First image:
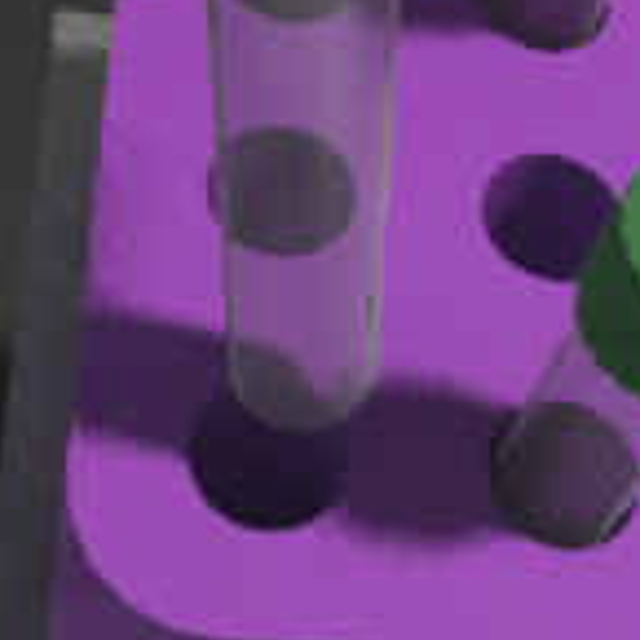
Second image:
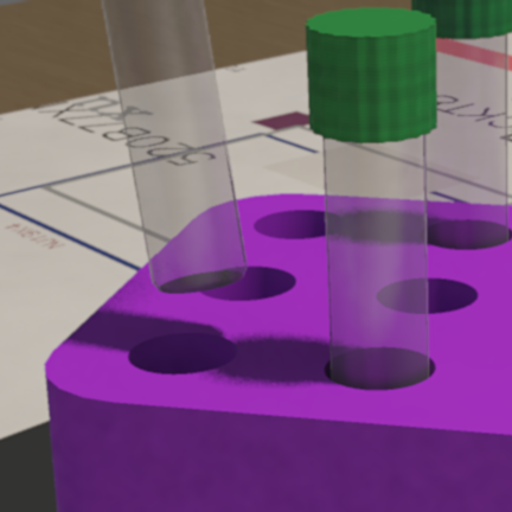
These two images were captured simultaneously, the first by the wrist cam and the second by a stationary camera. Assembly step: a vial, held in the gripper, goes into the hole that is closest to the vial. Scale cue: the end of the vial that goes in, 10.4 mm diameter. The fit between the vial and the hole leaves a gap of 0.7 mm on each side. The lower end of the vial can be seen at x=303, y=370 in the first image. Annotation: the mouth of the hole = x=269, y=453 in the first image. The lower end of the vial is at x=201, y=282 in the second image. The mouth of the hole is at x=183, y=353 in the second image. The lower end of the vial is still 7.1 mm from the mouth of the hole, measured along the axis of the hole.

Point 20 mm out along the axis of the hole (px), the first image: x=310, y=333
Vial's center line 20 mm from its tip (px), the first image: x=303, y=209
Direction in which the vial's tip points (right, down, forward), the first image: [-0.07, 0.61, 0.79]
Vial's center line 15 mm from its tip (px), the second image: x=177, y=146
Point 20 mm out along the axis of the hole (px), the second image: x=171, y=176
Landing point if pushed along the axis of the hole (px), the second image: x=204, y=342
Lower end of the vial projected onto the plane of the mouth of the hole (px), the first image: x=289, y=410
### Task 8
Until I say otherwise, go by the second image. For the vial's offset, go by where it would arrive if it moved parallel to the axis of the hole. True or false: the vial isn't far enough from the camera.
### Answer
False
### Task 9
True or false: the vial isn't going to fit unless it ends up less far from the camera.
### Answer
True
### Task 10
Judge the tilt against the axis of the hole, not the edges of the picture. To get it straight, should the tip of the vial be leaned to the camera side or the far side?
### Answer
Lean it 8° to the far side.
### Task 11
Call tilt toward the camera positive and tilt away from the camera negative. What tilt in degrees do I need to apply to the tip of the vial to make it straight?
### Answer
-8°
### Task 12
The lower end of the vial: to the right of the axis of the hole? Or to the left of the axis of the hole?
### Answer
Right
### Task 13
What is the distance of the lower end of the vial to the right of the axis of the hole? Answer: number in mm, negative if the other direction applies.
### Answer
+2
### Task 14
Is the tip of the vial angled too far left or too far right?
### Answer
Too far right
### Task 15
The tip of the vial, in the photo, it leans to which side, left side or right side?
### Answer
right
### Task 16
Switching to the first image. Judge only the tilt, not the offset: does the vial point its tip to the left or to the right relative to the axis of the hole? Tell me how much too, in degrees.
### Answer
9 degrees right
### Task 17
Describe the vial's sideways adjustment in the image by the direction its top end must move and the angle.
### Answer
Right, 9°
